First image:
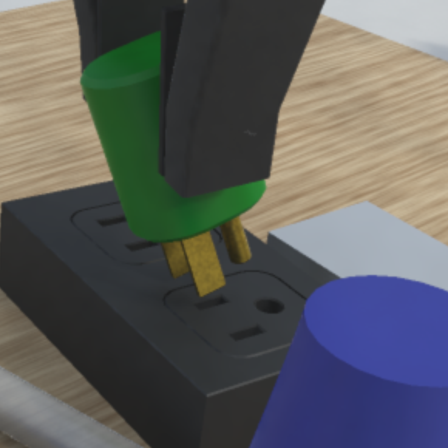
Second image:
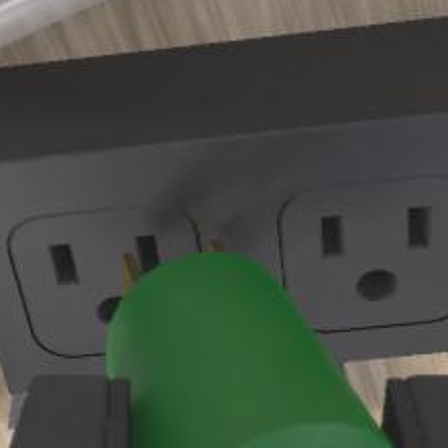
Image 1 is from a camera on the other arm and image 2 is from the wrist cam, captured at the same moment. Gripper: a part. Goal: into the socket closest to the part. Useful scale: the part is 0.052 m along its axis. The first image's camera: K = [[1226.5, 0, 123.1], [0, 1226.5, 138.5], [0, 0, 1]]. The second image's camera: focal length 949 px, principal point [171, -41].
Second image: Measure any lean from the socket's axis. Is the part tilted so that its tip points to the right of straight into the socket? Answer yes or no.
no
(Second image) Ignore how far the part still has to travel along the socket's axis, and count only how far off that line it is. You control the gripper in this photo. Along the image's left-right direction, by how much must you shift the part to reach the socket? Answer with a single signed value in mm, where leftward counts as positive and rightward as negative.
+9 mm
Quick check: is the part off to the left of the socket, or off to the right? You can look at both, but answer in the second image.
It's off to the right.
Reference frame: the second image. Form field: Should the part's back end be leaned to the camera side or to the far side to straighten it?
The back end should be leaned 19° to the far side.
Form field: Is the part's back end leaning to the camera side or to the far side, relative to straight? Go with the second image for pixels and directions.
The back end leans 19° to the camera side.
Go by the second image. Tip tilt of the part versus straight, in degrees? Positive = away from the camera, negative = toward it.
+19°
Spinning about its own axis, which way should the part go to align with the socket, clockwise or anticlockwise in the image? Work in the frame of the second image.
It should go anticlockwise.
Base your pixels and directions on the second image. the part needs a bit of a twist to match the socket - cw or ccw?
ccw
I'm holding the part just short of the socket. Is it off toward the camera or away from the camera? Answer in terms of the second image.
It's off toward the camera.
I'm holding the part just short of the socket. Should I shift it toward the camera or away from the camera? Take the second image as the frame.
I should shift it away from the camera.
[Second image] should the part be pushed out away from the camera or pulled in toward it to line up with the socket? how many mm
pushed out away from the camera, 3 mm
